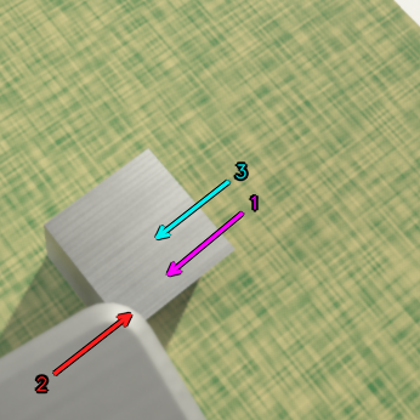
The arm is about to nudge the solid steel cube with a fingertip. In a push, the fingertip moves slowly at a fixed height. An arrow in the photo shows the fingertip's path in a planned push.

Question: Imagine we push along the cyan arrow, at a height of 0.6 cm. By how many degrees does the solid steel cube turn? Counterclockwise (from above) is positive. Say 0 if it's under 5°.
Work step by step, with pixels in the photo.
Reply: The push goes from (227, 182) to (157, 237).
In the photo, it goes mostly left.
The center of mass is at (130, 252). Projected to the push's height, it's at (126, 261).
The push's line passes through the center of mass.
Pushing left, through the center of mass, slides it with almost no turn.
Answer: 0
